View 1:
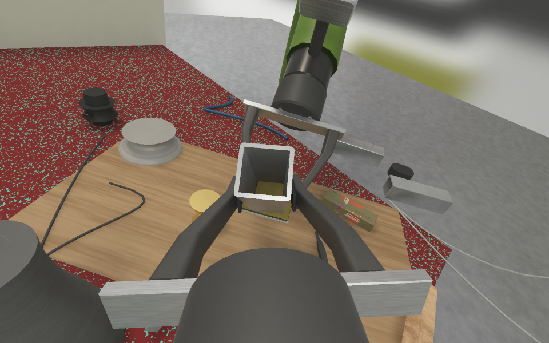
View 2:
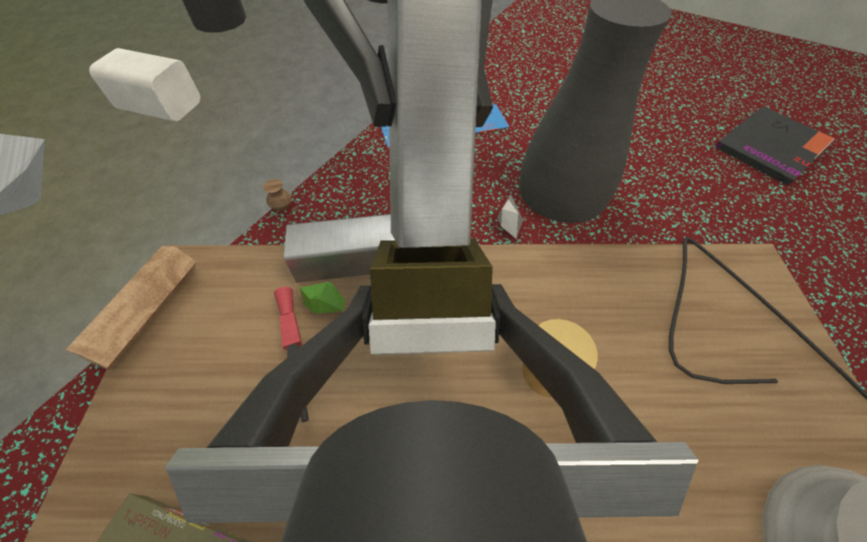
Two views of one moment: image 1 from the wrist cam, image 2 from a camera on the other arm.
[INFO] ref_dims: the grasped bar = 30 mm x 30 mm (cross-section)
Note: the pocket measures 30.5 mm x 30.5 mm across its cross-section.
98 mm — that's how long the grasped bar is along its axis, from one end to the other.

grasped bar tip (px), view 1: (268, 195)
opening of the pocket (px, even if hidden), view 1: (270, 190)
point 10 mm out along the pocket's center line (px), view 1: (270, 188)
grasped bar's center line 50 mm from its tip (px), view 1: (267, 186)
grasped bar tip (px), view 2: (428, 238)
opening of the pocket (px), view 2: (429, 251)
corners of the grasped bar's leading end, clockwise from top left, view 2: (390, 231), (452, 230), (471, 244), (399, 247)
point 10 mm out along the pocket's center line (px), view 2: (429, 228)
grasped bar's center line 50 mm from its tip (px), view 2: (430, 115)
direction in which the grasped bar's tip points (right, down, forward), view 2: [-0.02, 0.96, 0.30]
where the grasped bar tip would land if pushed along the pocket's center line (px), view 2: (428, 247)
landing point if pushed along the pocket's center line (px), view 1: (268, 196)

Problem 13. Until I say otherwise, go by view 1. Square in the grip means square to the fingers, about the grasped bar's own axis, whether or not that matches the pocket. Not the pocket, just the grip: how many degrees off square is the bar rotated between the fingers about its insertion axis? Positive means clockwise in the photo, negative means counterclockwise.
7.2°

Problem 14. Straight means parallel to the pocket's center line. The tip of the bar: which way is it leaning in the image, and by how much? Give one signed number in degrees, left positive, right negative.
-1.6°

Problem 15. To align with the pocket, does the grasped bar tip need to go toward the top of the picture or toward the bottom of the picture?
up

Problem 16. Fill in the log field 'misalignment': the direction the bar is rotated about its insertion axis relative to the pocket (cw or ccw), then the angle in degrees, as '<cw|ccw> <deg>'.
ccw 10.1

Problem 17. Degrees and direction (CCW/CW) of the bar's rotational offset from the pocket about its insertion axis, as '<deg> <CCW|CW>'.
10.1 CCW

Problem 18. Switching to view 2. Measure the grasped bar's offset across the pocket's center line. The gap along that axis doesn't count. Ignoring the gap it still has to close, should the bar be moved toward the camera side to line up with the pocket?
Yes

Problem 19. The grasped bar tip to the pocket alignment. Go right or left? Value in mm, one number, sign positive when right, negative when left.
+0.4

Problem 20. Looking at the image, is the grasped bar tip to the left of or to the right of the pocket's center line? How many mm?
left, 0.4 mm

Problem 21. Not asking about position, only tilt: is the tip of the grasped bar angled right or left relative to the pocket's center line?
left

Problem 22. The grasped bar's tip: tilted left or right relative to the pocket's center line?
left
